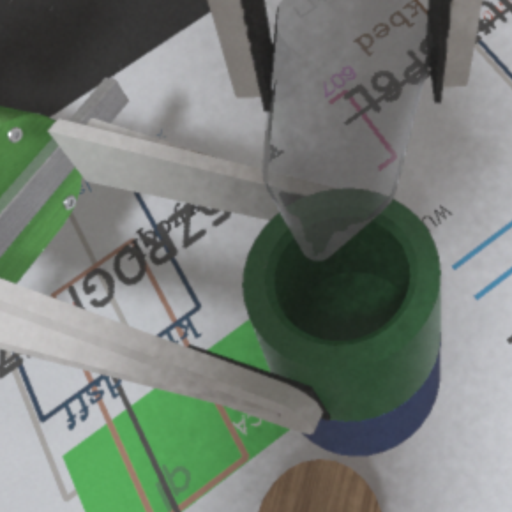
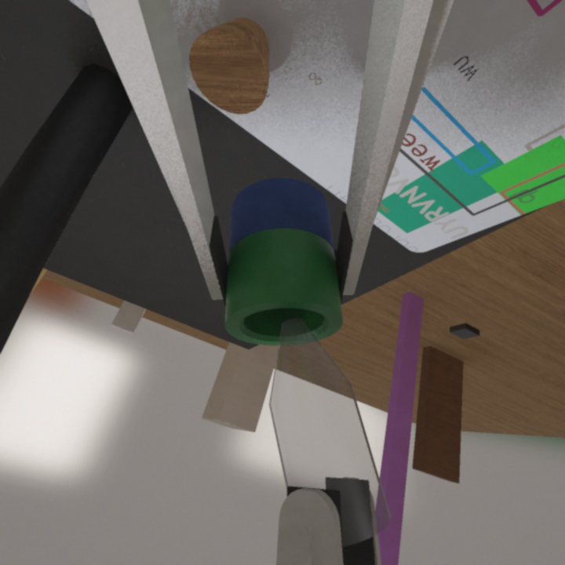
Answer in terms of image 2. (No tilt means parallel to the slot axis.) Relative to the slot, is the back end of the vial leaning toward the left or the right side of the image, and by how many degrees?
Toward the right side, 11 degrees
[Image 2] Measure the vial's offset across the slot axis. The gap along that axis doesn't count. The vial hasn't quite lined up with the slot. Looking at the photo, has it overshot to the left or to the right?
It has overshot to the right.
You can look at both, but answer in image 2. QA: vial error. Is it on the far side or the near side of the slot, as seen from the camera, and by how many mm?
Near side, 7.3 mm
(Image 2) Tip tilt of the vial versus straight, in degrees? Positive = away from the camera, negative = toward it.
-9°
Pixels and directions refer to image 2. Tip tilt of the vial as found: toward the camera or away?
As found, the tip is tilted 9° toward the camera.
